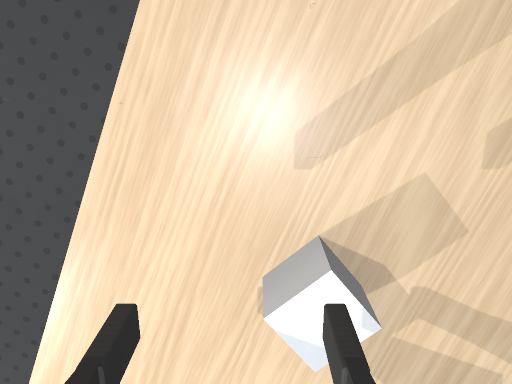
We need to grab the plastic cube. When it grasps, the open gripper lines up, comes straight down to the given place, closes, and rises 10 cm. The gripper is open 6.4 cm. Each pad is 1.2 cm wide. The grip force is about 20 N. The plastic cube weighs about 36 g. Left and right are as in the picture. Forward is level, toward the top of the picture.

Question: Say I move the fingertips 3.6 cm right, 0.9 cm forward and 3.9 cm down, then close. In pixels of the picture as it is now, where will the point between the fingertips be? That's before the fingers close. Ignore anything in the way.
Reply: (319, 250)

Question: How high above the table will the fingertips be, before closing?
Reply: 1.5 cm

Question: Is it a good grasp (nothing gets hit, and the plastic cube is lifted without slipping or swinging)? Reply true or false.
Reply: false
